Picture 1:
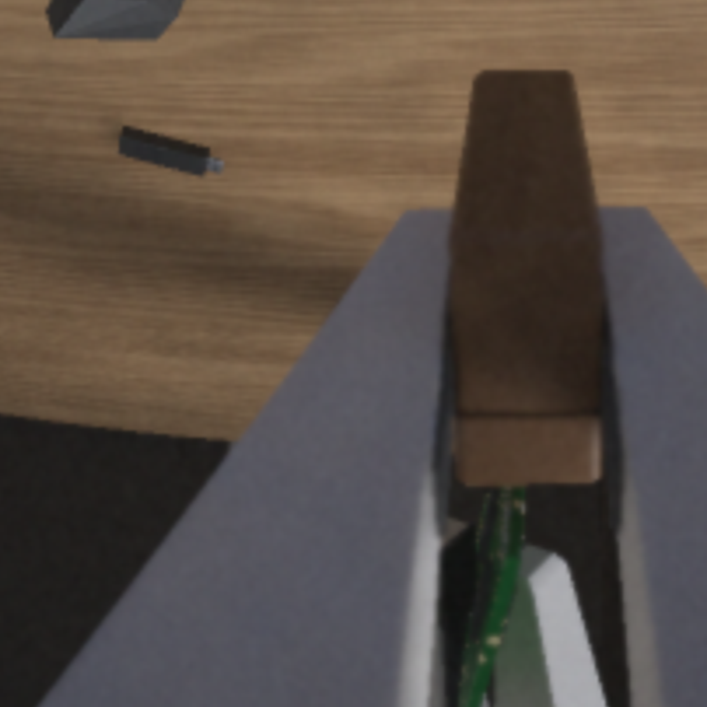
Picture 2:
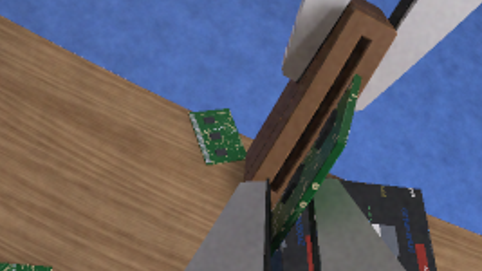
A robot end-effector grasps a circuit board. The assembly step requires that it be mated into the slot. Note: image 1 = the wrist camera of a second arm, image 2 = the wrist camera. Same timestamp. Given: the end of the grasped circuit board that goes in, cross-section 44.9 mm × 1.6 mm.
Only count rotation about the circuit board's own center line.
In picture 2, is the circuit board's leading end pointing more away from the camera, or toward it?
away
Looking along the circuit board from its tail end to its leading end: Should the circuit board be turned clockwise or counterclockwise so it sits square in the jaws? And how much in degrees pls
30 degrees counterclockwise
